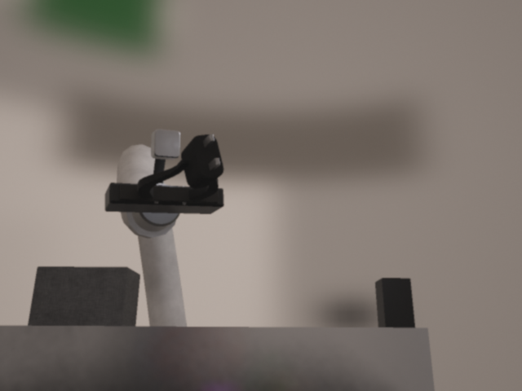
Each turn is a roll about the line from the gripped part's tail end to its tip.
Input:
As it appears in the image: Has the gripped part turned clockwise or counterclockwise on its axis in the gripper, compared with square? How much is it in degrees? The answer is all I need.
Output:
counterclockwise, 11.8°
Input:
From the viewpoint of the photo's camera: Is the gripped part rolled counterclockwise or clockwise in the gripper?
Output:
counterclockwise
